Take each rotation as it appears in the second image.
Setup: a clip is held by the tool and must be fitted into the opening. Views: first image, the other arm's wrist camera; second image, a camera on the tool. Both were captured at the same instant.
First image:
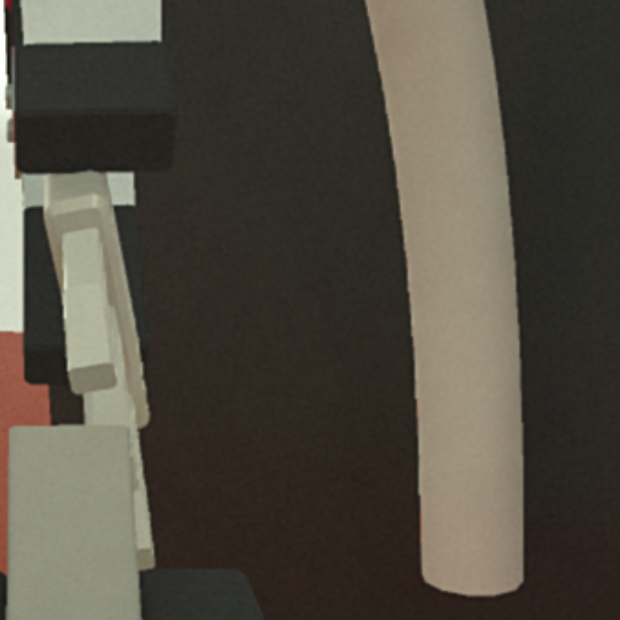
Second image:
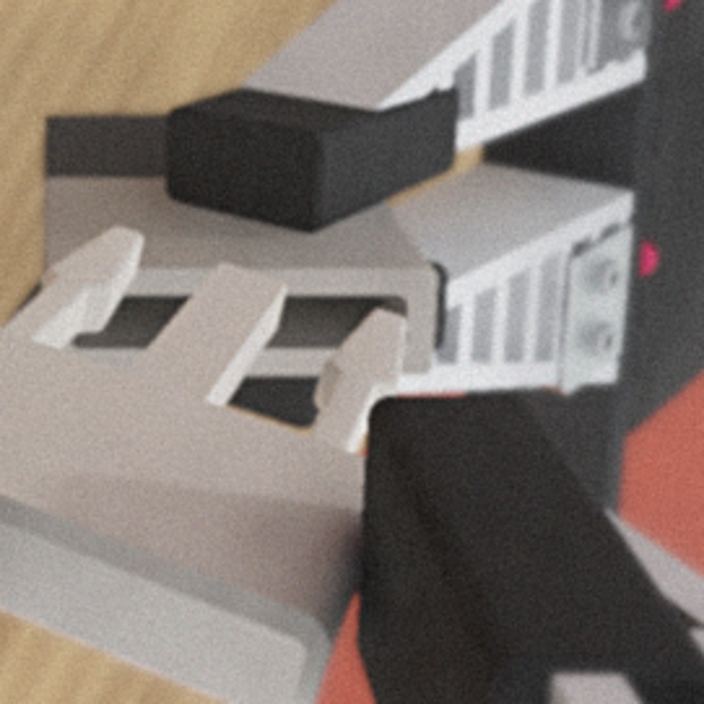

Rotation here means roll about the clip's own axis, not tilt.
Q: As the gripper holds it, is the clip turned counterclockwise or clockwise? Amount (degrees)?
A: clockwise, 11°
